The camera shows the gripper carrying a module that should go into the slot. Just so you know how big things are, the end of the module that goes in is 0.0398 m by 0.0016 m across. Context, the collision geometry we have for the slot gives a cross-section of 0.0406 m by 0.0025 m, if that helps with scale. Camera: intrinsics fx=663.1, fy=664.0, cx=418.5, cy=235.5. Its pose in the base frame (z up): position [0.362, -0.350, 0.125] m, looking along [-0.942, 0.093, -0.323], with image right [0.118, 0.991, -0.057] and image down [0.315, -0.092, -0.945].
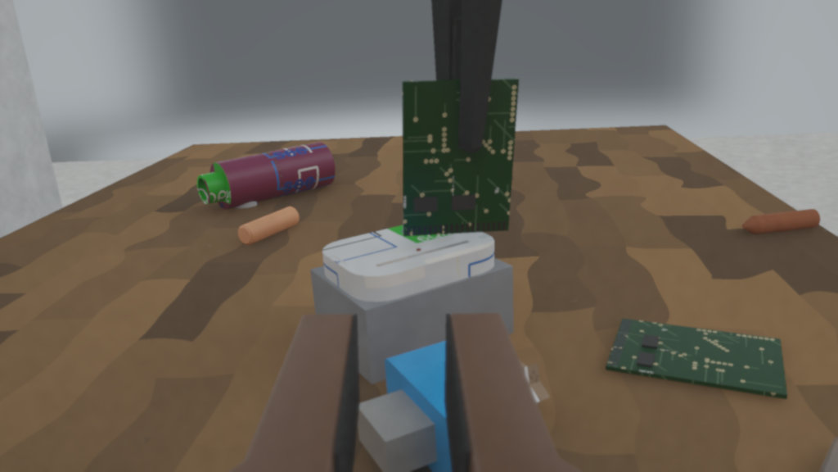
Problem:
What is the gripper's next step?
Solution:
Swing the module's rear end 4° to the left and 6° further from the camera, pivoting on its bottom. Roll it 23° anticlockwise, as seen from its rear end. Shift the module 12.3 mm to the left. Then slide it straight in.
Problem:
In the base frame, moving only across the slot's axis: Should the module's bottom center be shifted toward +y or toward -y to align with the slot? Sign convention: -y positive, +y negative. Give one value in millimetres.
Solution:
12.2
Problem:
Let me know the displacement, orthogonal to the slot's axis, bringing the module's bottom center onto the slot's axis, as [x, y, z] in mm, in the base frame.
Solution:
[-1.1, -12.2, 0.0]
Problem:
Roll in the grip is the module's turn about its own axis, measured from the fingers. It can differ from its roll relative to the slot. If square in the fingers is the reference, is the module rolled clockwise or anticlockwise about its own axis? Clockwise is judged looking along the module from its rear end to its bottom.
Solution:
Clockwise
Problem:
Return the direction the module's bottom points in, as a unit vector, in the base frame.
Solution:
[-0.11, -0.05, -0.99]
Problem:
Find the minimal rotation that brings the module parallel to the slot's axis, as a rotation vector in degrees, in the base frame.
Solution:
[3, -7, 0]
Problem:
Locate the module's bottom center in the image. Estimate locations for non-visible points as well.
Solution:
[456, 232]
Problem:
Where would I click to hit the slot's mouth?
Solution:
[424, 253]
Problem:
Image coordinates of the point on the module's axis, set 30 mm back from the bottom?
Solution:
[458, 155]
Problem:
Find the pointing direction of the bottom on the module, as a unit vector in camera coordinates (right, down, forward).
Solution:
[-0.01, 0.91, 0.42]
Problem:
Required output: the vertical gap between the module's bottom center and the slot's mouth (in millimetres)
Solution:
7.2 mm
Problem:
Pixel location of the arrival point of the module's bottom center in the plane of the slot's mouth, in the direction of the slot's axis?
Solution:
[456, 251]
